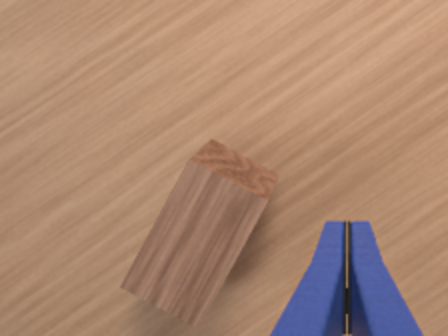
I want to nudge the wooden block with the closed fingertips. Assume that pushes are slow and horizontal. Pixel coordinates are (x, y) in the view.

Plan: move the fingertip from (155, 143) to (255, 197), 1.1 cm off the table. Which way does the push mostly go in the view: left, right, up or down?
right

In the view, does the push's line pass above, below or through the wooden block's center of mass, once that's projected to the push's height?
Above it

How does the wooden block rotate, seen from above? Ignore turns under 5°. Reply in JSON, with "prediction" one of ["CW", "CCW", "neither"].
{"prediction": "CW"}
